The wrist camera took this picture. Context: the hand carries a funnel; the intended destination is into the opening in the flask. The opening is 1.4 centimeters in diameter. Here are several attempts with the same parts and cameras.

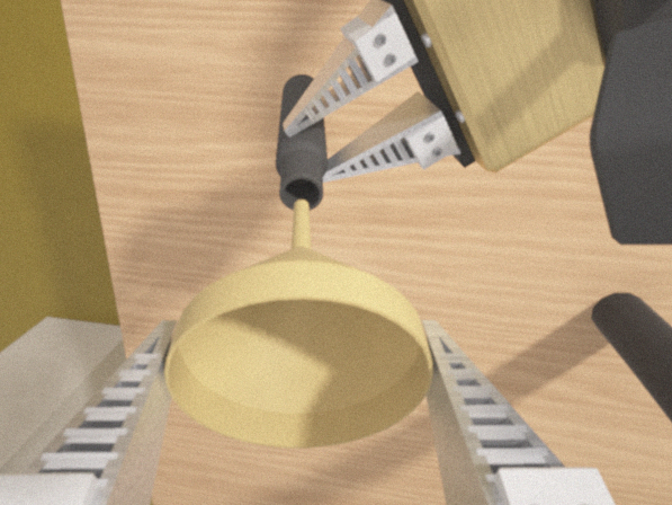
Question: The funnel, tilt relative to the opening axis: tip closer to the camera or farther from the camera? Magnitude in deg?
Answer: 0 deg

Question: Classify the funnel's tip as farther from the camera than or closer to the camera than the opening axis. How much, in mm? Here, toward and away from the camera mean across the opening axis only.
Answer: 0.0 mm

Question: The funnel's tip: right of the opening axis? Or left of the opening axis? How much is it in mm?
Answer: 0.0 mm

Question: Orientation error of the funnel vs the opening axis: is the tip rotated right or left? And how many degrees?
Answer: 0 deg
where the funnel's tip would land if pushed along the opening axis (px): (301,194)
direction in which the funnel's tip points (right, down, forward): [-0.02, -0.63, 0.77]

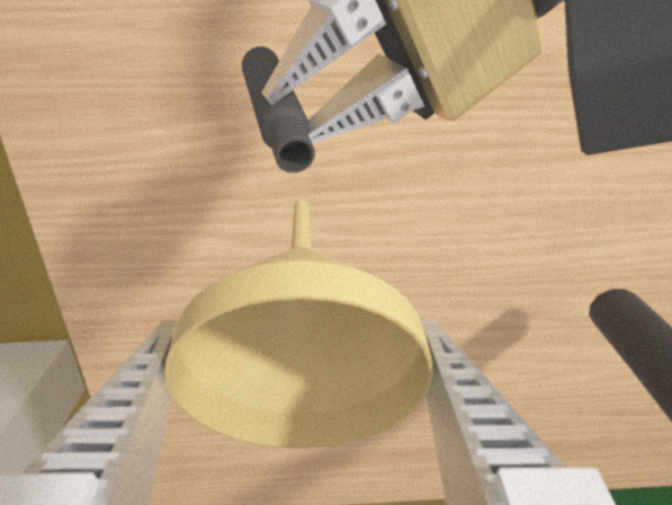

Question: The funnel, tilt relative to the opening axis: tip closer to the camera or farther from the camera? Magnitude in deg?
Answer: farther, 6 deg

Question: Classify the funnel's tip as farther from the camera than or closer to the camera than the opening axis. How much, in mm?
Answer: farther, 2.9 mm

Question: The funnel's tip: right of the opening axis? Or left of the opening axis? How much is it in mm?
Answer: left, 4.5 mm

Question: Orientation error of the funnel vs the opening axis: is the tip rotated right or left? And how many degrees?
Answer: right, 11 deg
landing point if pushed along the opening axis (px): (287,165)
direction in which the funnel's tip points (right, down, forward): [-0.02, -0.63, 0.77]

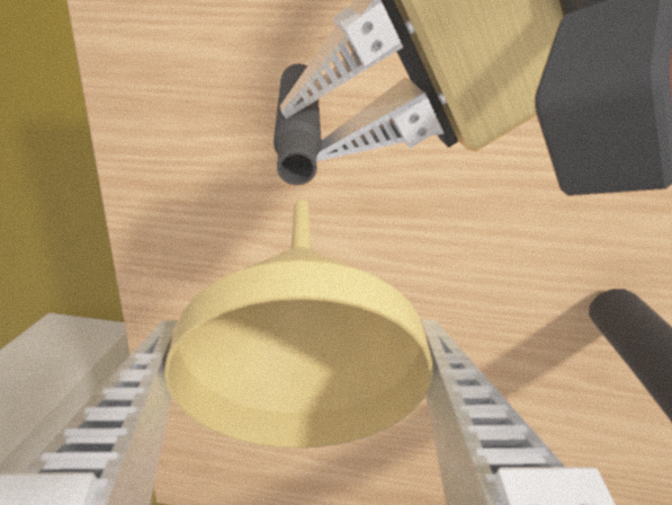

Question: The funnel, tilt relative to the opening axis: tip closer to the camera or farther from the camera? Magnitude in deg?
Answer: 0 deg

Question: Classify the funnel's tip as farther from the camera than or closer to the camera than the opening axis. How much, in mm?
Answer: closer, 0.6 mm

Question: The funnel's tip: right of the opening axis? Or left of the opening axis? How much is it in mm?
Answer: right, 2.0 mm

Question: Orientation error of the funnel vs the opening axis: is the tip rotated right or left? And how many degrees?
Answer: 0 deg
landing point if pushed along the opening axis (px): (301,167)
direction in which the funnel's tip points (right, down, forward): [-0.02, -0.63, 0.77]

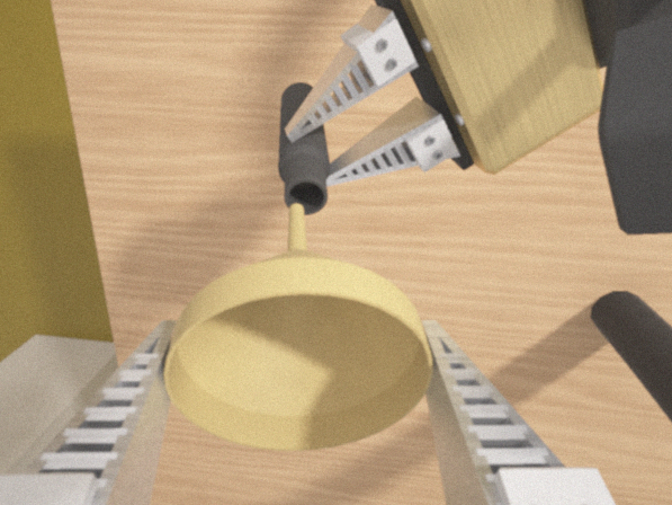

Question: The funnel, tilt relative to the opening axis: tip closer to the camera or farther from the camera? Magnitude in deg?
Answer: 0 deg

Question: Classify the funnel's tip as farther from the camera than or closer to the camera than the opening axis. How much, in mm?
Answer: farther, 0.1 mm

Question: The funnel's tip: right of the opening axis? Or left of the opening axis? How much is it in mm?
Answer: left, 3.9 mm

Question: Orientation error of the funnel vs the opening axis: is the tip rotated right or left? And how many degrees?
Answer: 0 deg
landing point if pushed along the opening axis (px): (296,198)
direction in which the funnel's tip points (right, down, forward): [-0.05, -0.61, 0.79]

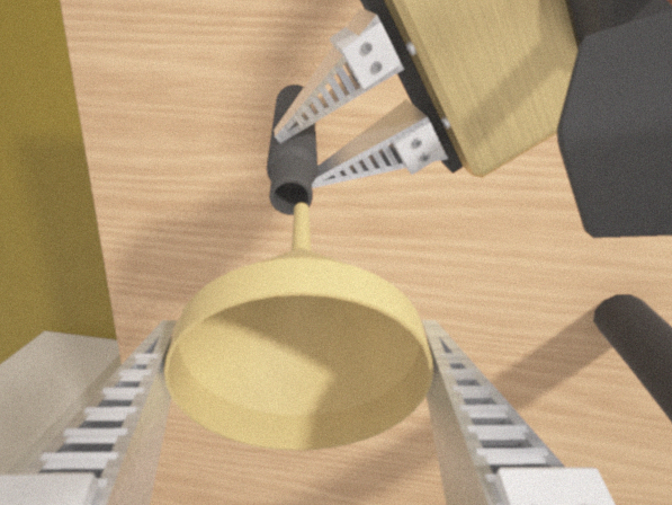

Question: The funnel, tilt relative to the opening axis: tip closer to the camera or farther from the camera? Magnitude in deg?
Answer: closer, 1 deg

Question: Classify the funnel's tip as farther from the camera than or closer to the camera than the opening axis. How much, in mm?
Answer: closer, 1.4 mm

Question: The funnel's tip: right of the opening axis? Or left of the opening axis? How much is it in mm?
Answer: right, 4.1 mm

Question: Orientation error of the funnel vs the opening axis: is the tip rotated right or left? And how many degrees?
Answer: 0 deg
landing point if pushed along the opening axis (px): (301,195)
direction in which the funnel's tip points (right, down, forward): [-0.02, -0.61, 0.79]
